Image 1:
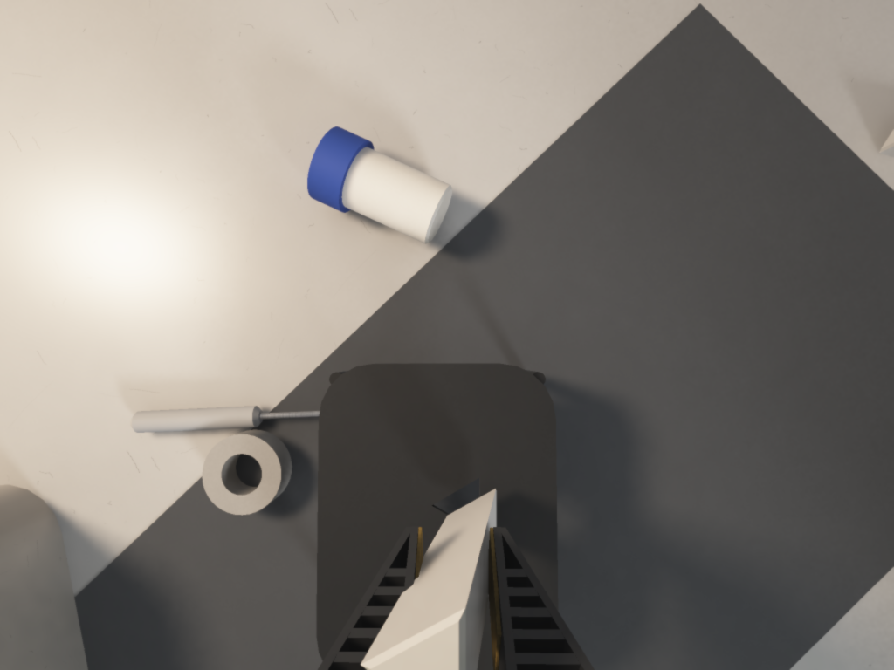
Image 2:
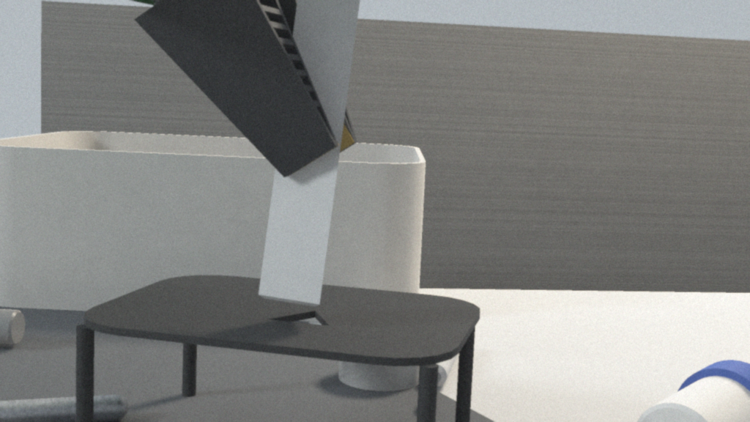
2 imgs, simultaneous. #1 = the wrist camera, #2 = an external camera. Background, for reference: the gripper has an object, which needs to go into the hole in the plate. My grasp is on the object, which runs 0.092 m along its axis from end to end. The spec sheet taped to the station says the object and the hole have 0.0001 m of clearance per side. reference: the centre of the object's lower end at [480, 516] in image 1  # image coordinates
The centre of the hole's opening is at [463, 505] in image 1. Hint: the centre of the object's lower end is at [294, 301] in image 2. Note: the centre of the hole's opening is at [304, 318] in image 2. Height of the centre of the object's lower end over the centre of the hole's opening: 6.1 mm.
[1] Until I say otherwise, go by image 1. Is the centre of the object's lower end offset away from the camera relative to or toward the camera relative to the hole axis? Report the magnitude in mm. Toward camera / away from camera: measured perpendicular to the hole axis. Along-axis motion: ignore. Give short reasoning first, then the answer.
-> Image 1: tip at [480, 516], hole at [463, 505]
Image 2: tip at [294, 301], hole at [304, 318]
Let g be the gap along the axis, d the offset away from image 1's camera, and s the offset to the right in image 1
s ≈ 5.1 mm
In image 1 it looks 3.4 mm out along the axis: 0.28 g + 0.96 d - 0.05 s = 3.4
In image 2 it looks 4.8 mm out along the axis: 0.97 g + 0.05 d - 0.23 s = 4.8
Solving: g = 6.1 mm, d = 2.0 mm
Answer: Away, 2.0 mm

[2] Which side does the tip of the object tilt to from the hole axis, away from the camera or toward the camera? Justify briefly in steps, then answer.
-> Tip at [480, 516]
50 mm back along its center line: [462, 571]
If it were straight, that would be at [490, 585]
The difference has a component of 16.1 px toward the camera
At about 4.48 px/mm, that's 16.1 / 4.48 = 3.6 mm
Its back end leans asin(3.6 / 50) = 4° that way, so its tip points away from the camera
Answer: Away

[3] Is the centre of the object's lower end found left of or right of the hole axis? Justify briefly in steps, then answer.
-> Tip at [480, 516], hole at [463, 505]
Gap along the axis ≈ 6.1 mm
Pushed straight in, it lands at [479, 510]
Its miss has a component of 15.0 px right
Scale that way ≈ 2.94 px/mm
Offset = 15.0 / 2.94 = 5.1 mm
Answer: Right

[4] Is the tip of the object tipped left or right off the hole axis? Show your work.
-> Tip at [480, 516]
50 mm back along its center line: [462, 571]
If it were straight, that would be at [490, 585]
The difference has a component of 27.1 px left
At about 4.38 px/mm, that's 27.1 / 4.38 = 6.2 mm
Its back end leans asin(6.2 / 50) = 7° that way, so its tip points right
Answer: Right
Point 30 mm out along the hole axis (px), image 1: [465, 537]
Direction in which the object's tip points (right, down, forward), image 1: [0.15, 0.11, 0.98]
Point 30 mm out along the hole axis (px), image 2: [307, 218]
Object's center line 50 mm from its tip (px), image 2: [316, 130]
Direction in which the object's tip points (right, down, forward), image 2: [-0.13, 0.99, 0.01]
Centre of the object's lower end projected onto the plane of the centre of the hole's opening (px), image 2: [293, 321]

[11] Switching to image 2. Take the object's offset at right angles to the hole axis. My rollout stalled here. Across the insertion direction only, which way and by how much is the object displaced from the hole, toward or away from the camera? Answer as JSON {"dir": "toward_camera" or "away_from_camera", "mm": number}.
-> {"dir": "toward_camera", "mm": 4.6}
